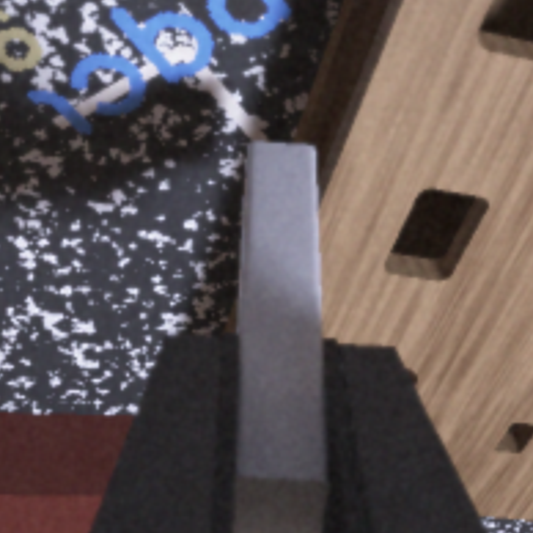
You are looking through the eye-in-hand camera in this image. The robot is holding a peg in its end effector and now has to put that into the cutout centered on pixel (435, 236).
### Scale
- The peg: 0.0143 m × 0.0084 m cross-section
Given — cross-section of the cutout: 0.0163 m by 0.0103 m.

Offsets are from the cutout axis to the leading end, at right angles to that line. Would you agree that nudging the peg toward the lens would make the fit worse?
Yes

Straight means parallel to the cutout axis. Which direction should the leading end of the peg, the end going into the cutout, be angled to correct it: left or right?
left

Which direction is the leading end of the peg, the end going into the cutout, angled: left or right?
right

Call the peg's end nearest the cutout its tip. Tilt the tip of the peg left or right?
Left

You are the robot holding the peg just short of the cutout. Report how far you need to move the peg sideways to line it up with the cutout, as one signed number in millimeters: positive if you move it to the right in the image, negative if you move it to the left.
+19.2 mm

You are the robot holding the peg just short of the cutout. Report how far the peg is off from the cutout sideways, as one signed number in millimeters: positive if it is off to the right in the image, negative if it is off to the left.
-19.2 mm

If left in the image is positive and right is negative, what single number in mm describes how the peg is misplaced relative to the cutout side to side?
+19.2 mm

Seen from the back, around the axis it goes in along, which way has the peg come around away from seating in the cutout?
Counterclockwise

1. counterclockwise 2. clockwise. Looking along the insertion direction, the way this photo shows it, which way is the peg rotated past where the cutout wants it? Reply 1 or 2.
1

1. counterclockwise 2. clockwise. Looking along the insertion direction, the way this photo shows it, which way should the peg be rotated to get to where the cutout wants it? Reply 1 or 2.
2

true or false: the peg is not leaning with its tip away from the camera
false

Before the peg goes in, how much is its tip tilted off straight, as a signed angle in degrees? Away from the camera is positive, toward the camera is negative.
+3°

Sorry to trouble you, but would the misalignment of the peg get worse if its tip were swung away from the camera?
Yes
